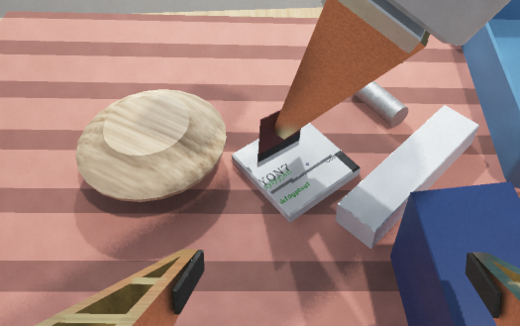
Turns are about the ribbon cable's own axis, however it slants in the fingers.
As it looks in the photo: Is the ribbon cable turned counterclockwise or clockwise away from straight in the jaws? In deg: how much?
Clockwise, 26°
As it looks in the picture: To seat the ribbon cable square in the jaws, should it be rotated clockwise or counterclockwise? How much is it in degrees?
Counterclockwise, 26°
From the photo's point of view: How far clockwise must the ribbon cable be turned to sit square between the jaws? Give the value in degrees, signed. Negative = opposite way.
-26
